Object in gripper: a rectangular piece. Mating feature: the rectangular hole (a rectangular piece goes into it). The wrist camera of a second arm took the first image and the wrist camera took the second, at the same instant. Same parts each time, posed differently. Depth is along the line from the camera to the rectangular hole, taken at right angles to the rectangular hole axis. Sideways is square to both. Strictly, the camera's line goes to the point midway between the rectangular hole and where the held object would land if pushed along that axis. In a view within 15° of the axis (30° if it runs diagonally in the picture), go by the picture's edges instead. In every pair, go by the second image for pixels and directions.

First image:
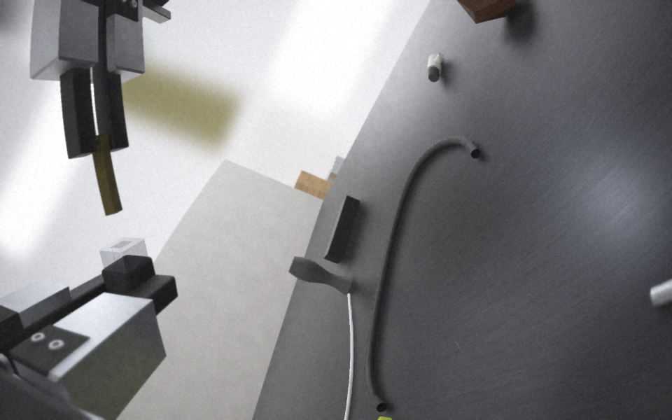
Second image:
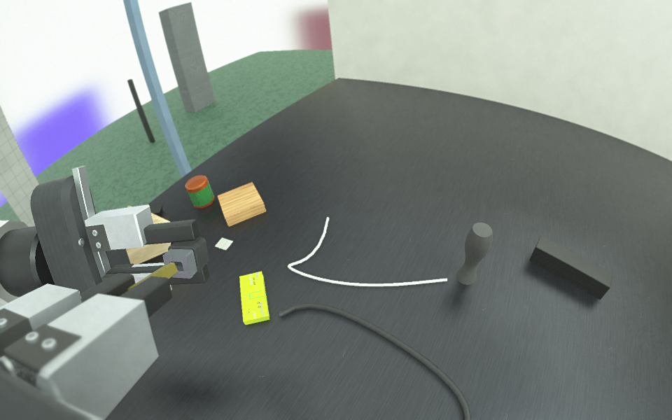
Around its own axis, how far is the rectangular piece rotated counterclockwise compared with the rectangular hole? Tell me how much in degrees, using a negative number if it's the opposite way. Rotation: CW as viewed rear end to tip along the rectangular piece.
19

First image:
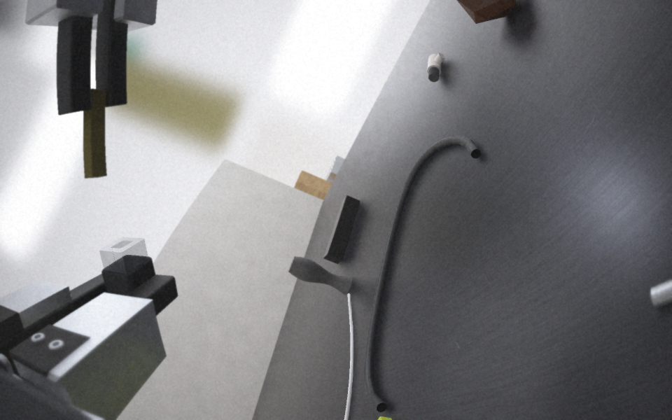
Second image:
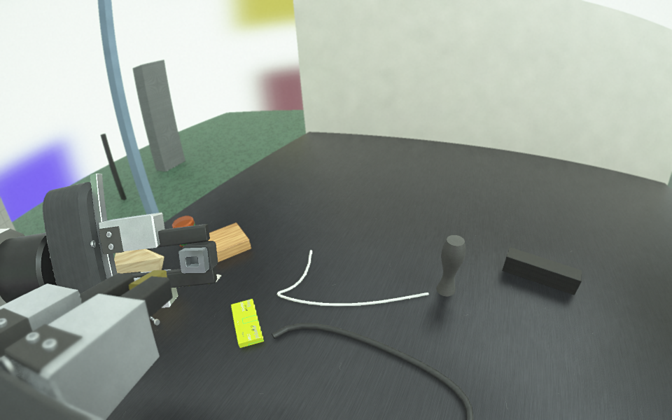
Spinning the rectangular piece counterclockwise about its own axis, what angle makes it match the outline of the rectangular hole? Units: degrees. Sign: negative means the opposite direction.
1

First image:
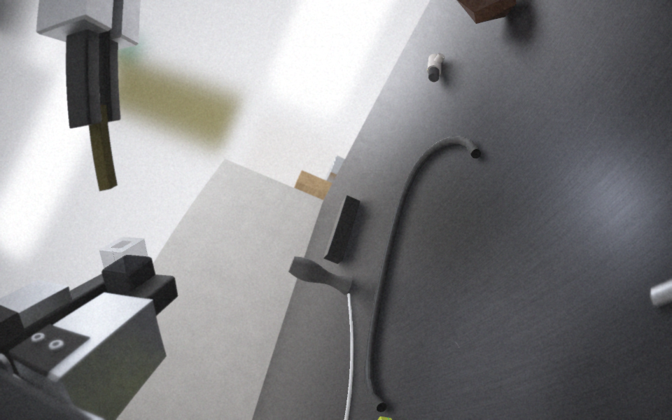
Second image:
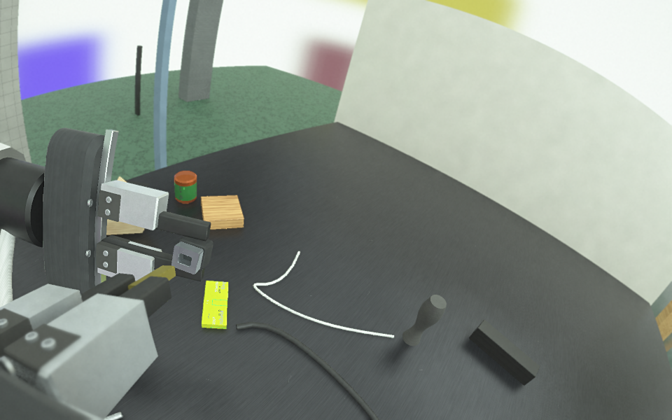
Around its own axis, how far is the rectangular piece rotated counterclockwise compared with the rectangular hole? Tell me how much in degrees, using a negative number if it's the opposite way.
19

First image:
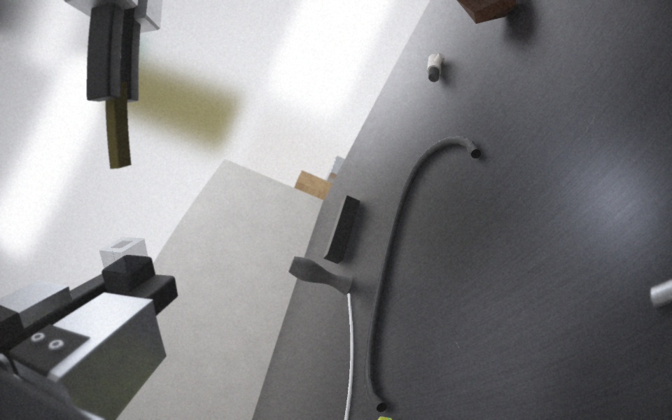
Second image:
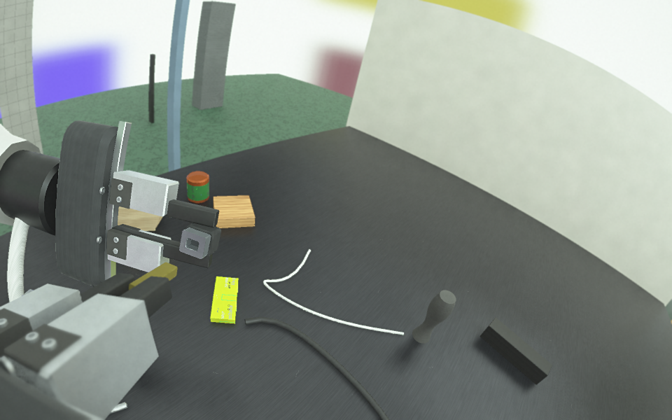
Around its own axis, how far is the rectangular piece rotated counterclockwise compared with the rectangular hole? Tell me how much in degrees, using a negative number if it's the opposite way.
0

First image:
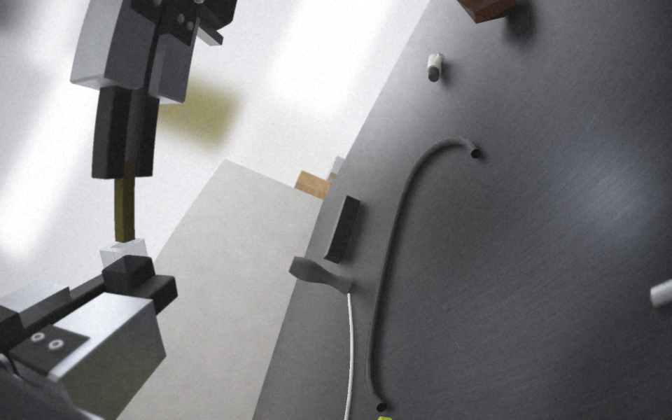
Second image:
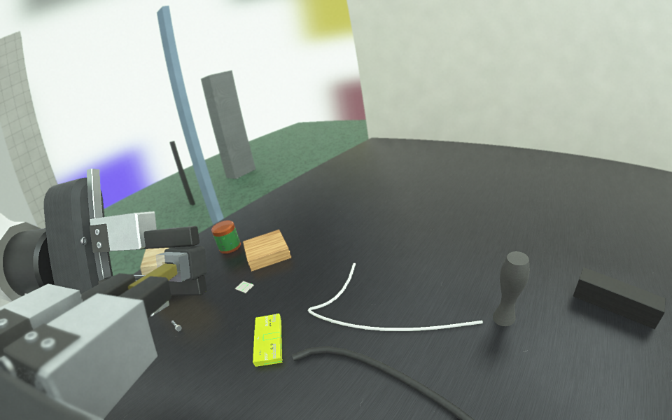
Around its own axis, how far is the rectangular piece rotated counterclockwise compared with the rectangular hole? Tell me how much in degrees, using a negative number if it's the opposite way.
-2
